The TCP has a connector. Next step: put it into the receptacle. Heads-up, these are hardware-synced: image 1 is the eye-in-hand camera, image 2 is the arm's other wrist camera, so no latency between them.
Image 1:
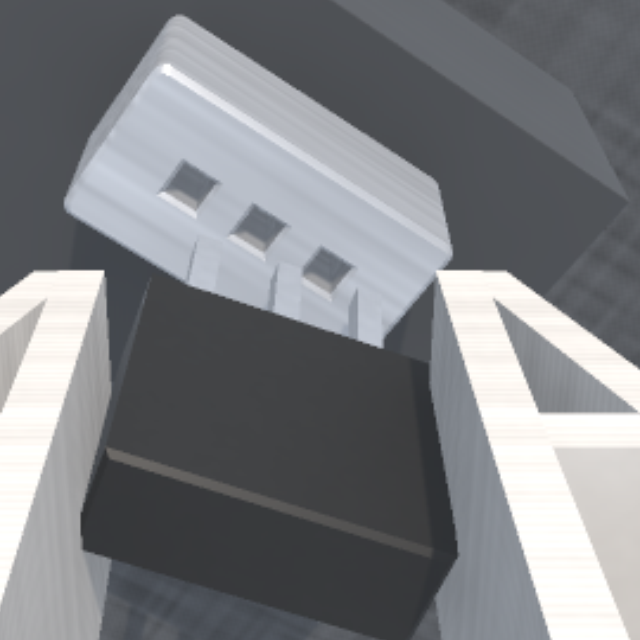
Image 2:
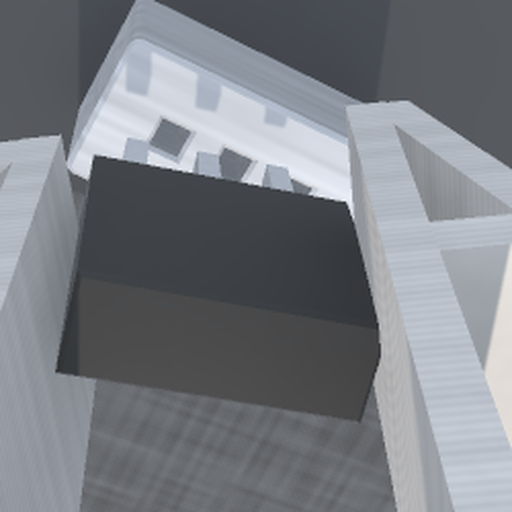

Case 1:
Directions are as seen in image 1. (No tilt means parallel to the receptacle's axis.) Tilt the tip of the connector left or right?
Left

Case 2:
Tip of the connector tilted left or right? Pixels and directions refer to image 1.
Right

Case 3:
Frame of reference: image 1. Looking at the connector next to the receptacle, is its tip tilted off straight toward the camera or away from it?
Its tip is tilted off toward the camera.

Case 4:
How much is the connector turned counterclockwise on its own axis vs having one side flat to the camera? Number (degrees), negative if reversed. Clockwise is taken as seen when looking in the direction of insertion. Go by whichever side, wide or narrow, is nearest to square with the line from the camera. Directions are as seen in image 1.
-15.3

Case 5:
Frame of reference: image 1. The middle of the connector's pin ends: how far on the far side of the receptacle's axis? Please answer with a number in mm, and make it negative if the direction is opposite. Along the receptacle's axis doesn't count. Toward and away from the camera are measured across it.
+2

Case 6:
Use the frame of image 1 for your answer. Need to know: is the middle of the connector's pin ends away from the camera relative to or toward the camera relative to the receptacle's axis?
Away

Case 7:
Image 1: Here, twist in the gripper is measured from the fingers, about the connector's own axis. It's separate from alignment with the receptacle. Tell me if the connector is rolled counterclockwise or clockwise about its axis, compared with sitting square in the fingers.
Clockwise

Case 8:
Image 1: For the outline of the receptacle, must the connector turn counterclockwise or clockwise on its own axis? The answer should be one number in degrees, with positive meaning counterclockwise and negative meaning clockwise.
-14.9
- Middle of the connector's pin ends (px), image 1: (286,274)
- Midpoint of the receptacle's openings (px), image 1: (258,232)
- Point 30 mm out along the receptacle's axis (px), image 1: (232,572)
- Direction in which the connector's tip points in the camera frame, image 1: [0.06, -0.47, 0.88]
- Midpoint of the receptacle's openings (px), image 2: (231,168)
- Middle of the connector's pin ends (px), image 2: (205,162)
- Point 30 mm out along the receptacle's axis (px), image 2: (253,451)
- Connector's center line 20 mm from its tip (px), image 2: (220,312)
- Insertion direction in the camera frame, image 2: [-0.02, -0.35, 0.94]
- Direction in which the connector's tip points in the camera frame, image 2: [-0.05, -0.31, 0.95]
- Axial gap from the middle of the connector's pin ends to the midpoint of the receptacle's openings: 2 mm
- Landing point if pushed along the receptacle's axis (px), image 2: (205,149)
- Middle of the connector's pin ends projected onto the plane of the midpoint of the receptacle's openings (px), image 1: (287,257)

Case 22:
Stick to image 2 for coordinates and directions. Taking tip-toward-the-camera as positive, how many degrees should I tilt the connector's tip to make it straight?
2.7 degrees

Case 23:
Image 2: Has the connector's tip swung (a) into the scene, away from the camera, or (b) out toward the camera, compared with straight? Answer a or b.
a
